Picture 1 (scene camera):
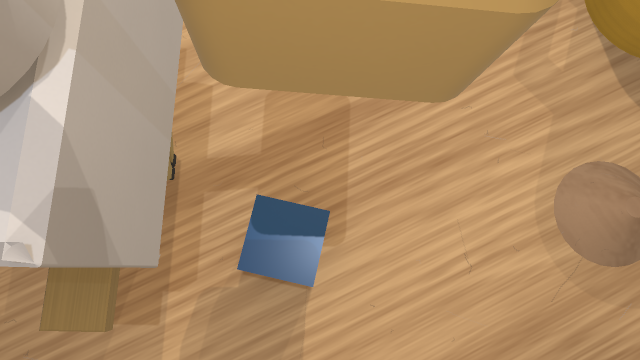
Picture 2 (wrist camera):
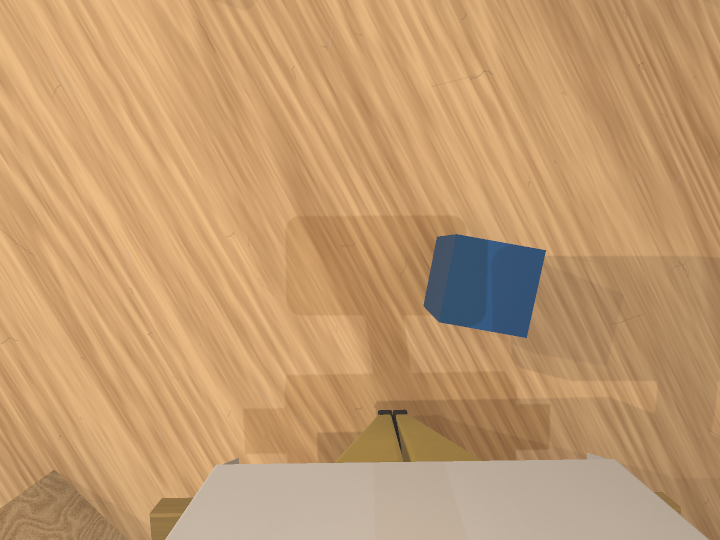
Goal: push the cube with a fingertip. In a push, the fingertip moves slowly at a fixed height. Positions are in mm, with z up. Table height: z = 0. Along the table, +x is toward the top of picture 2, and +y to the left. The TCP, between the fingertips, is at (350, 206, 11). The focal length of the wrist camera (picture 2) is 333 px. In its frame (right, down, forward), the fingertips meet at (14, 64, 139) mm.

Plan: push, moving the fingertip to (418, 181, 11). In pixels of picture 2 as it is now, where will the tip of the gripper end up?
(455, 260)

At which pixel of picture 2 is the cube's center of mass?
(476, 281)

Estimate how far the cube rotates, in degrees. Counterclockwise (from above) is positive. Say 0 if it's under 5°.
-43
